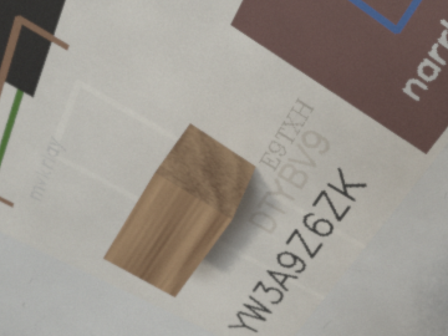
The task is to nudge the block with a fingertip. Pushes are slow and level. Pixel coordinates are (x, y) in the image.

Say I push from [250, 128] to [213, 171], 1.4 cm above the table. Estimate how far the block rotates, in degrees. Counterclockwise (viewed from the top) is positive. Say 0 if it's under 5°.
0
